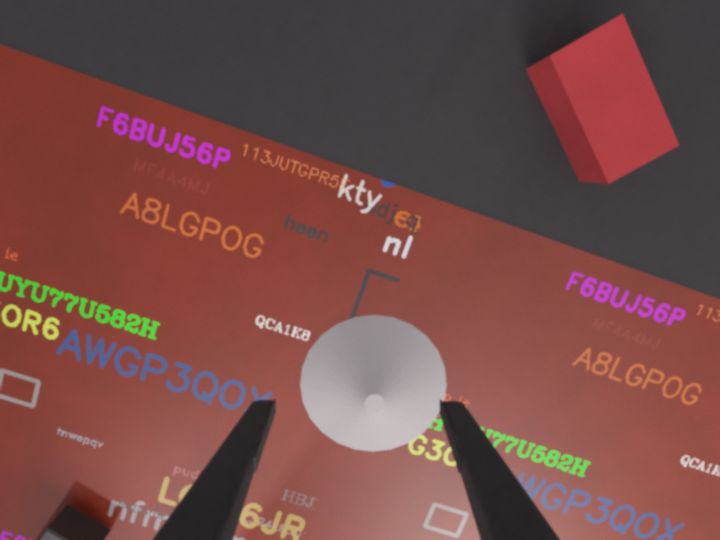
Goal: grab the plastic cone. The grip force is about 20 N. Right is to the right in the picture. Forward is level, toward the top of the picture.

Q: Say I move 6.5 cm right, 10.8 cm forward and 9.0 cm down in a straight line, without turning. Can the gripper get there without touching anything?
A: No
